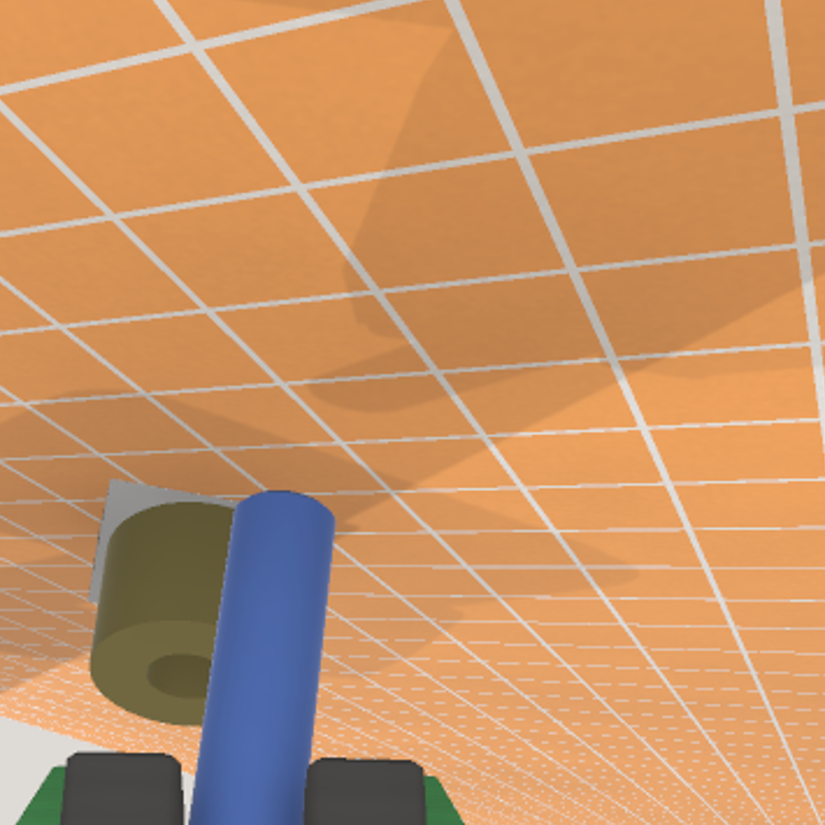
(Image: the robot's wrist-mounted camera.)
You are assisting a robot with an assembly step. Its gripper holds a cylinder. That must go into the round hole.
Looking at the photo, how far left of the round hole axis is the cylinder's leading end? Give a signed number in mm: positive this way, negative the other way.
-7.8
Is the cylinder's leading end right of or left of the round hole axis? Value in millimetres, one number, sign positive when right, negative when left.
7.8
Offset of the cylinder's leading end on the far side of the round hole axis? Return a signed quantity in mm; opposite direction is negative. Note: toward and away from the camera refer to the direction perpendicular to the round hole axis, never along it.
-33.6
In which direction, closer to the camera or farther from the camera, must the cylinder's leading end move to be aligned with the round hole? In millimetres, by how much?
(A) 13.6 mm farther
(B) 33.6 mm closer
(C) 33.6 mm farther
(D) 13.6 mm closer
C
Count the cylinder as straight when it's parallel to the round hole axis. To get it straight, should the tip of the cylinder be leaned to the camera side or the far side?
Lean it 10° to the far side.
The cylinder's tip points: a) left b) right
b
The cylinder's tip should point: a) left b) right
a
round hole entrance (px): [186, 676]
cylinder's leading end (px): [285, 513]
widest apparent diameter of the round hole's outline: 82 px
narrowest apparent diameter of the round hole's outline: 44 px
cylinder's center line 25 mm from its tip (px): [247, 809]
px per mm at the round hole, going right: 9.5
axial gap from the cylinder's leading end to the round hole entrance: 4.8 mm
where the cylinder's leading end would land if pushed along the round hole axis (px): [287, 468]
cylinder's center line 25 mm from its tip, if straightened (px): [271, 788]
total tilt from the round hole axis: 10°
